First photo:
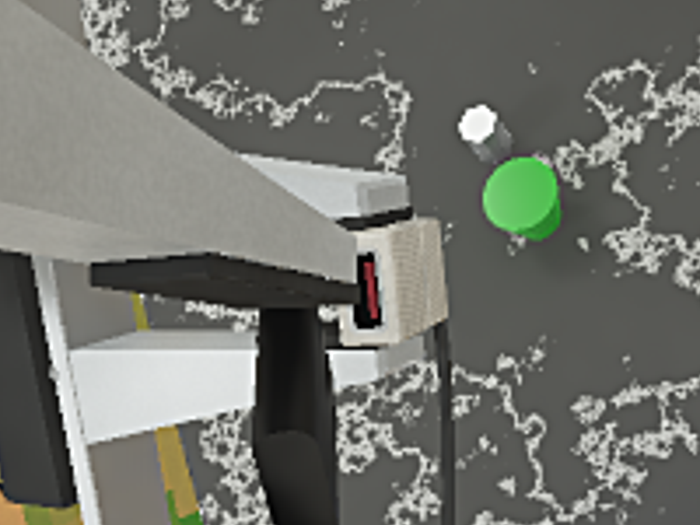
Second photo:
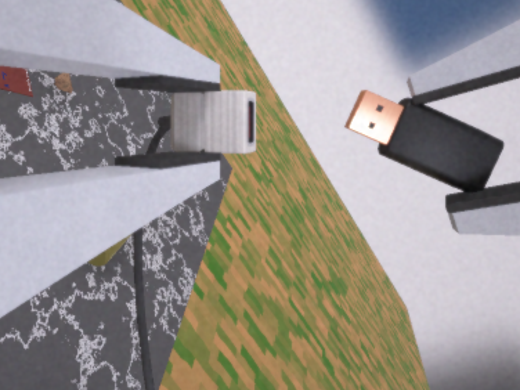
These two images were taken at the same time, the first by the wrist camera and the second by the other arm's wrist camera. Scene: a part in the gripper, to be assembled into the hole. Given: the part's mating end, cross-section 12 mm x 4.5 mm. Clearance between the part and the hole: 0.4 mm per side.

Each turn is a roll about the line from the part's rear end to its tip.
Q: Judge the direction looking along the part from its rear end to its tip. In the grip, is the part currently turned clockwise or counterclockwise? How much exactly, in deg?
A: Counterclockwise, 12°
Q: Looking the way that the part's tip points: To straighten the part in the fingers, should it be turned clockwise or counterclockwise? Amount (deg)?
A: Clockwise, 12°
